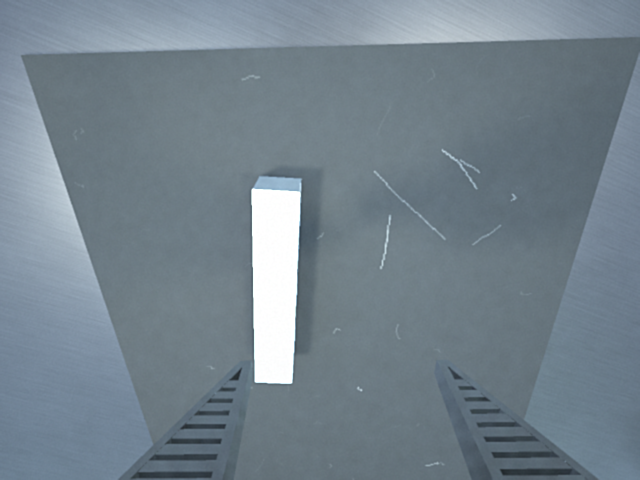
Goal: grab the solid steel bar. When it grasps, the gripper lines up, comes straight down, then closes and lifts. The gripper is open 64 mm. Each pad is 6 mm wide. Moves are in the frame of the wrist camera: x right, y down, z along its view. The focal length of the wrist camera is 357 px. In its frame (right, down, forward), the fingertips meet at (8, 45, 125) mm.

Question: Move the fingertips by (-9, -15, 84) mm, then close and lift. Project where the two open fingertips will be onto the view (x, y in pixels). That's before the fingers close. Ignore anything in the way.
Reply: (263, 290) and (372, 290)

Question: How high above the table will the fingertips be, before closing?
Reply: 11 mm

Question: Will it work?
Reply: No

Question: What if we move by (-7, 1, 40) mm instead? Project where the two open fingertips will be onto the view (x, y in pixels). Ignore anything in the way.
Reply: (253, 338) and (392, 338)

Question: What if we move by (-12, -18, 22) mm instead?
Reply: (233, 303) and (389, 303)

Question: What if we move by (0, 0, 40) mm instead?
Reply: (268, 336) and (407, 336)

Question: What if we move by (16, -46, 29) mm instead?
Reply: (303, 237) and (451, 237)

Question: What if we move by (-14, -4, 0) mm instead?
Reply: (212, 355) and (395, 354)

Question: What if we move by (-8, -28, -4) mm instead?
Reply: (226, 289) and (415, 289)

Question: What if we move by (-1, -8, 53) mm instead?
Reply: (270, 313) and (398, 312)
